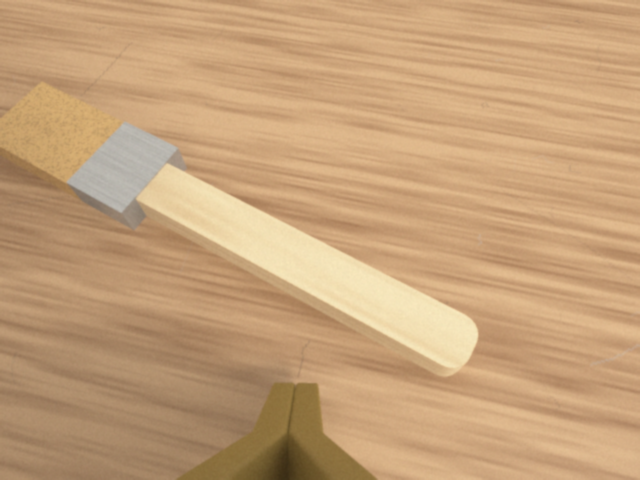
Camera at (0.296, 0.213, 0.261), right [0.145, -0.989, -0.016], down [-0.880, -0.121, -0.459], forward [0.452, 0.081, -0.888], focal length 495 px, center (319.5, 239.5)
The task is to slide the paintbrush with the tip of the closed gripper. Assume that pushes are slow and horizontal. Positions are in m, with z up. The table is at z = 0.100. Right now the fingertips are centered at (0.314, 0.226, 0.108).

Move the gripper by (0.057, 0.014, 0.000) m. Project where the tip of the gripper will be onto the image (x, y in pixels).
(284, 240)

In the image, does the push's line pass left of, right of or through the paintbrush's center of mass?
Right of it

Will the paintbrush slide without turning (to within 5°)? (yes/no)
no

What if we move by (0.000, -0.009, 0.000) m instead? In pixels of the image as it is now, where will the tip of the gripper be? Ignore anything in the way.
(327, 422)

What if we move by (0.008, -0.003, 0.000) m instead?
(309, 390)

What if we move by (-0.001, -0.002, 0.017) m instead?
(296, 413)
